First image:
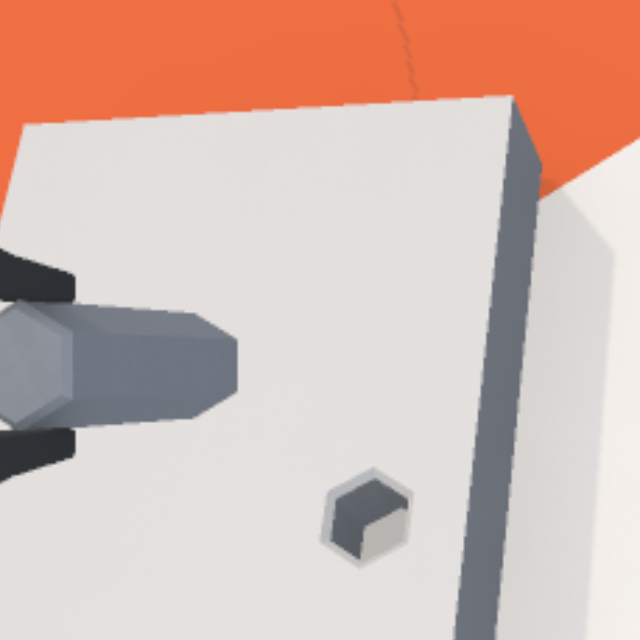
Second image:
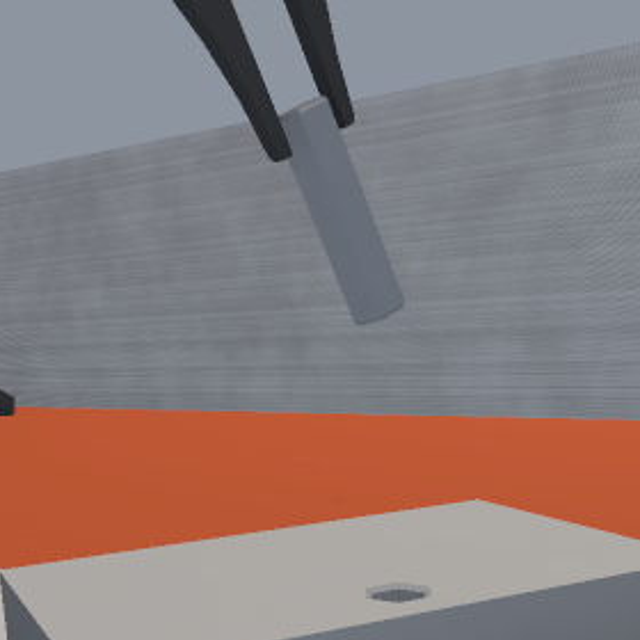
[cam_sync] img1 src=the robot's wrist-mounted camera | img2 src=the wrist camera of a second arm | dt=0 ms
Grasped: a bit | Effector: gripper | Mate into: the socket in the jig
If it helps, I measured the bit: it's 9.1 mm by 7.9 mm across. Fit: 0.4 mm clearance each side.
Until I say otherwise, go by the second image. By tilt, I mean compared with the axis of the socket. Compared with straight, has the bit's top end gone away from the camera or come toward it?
Toward

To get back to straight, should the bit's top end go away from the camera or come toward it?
Away

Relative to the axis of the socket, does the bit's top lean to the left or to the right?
Left

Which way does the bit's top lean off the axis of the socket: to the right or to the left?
Left
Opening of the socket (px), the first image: [366, 517]
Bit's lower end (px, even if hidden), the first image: [196, 365]
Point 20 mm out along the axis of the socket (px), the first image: [303, 451]
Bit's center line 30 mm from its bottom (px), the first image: [25, 365]
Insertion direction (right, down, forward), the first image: [0.25, 0.41, 0.88]
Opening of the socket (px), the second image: [397, 592]
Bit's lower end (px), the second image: [380, 313]
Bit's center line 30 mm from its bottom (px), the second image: [302, 116]
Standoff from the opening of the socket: 44 mm
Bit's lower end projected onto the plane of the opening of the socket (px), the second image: [388, 592]
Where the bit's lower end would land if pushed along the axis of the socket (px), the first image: [359, 528]
